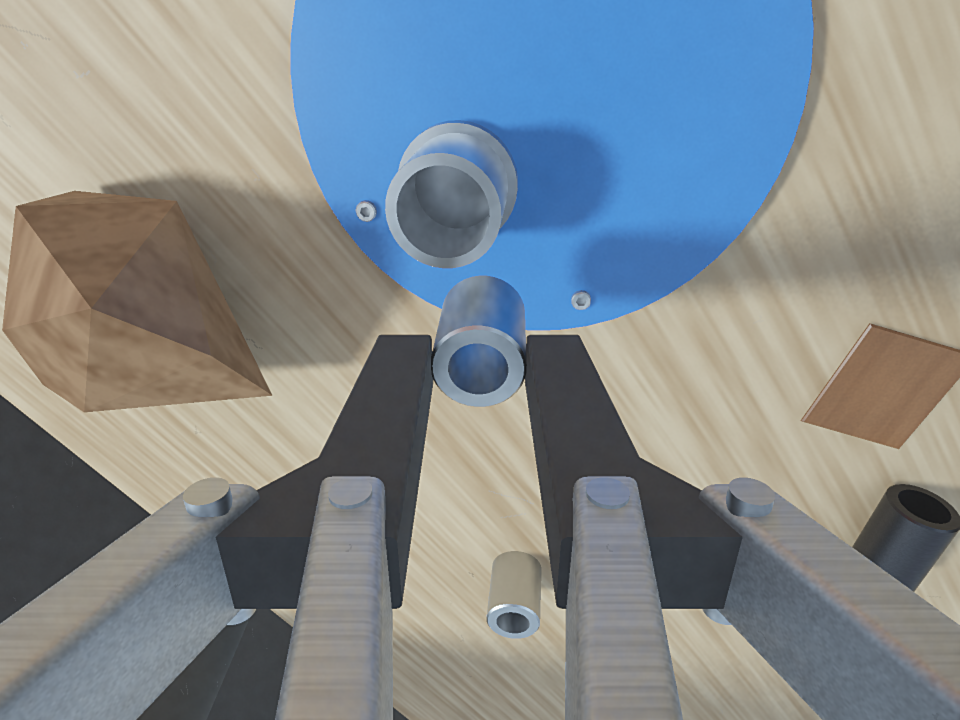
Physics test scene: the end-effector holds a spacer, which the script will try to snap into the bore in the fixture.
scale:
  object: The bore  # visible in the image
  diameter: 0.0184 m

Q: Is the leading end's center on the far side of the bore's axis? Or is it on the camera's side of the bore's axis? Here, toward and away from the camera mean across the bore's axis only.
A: Far side
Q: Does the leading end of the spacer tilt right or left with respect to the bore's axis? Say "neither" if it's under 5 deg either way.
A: neither
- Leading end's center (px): (483,313)
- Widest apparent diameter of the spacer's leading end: 83 px
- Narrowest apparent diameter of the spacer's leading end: 73 px
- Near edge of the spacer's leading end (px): (497,277)
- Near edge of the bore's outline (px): (456,168)
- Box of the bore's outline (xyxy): [396, 165, 489, 258]
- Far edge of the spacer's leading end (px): (470,347)
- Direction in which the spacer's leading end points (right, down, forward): [0.05, -0.53, 0.85]
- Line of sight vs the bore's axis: 20 deg
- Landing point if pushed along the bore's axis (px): (485,305)
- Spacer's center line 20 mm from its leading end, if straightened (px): (471,365)
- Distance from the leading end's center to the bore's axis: 21 mm
